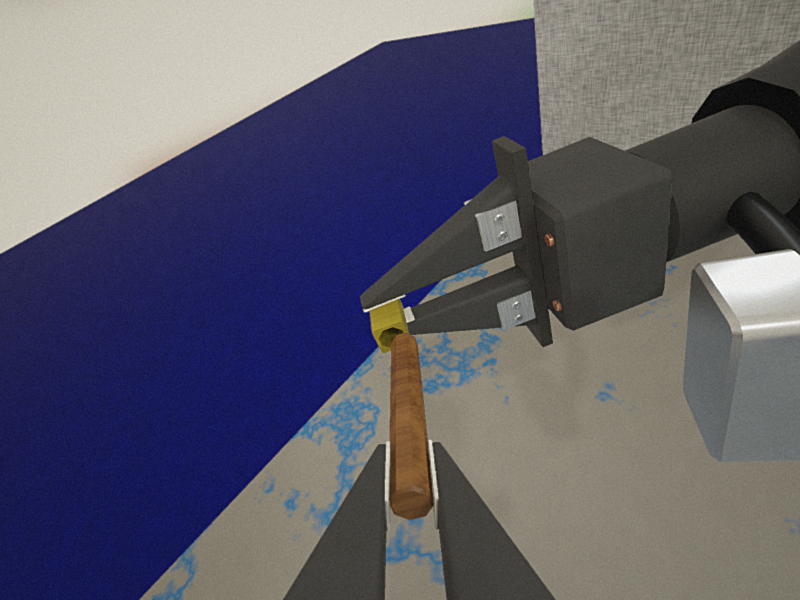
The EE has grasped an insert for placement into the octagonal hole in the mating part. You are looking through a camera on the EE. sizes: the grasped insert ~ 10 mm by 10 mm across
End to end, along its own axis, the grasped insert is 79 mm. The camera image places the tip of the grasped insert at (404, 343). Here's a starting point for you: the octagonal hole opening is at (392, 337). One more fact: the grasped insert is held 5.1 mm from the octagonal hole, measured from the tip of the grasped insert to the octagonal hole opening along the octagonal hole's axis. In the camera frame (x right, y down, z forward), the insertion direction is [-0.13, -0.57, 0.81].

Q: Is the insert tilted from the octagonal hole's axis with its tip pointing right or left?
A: Right

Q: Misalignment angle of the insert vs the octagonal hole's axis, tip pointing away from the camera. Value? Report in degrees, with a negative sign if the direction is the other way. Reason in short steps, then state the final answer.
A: If it were straight, the insert would be seen about 42° from end-on
It's seen about 28° from end-on
Its back end leans 42 - 28 = 14° toward the camera, so its tip points away from the camera
Answer: +14

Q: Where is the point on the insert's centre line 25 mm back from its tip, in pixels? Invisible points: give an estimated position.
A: (406, 377)

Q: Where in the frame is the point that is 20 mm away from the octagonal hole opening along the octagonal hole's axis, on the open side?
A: (398, 372)

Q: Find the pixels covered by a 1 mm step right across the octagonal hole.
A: 2.4

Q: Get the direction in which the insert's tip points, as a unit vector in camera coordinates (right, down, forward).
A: [-0.01, -0.38, 0.93]

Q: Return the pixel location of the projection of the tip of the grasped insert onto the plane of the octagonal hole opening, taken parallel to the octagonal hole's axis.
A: (402, 335)
